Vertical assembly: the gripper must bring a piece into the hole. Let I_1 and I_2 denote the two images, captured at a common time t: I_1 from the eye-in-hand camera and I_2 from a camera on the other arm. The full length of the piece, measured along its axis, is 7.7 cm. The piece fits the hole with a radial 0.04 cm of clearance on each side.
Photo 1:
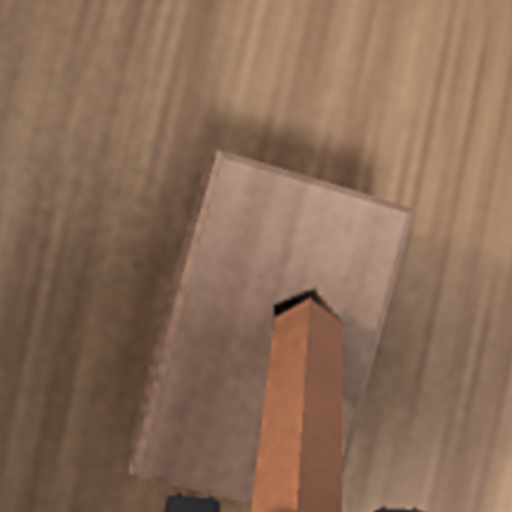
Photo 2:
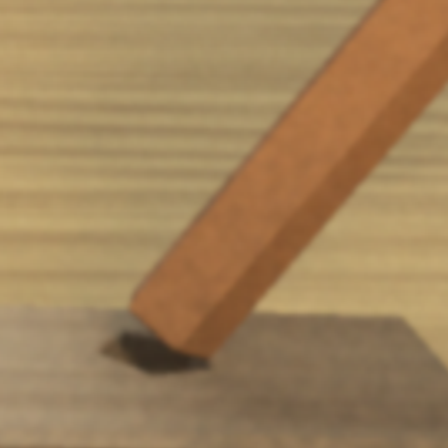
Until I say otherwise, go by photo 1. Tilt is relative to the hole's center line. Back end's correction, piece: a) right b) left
a
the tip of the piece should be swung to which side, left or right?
left
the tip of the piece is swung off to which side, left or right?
right
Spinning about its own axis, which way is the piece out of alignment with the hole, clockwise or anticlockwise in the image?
It's out anticlockwise.
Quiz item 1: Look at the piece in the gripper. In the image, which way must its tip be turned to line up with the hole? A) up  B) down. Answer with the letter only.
B
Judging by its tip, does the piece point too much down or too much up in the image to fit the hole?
up
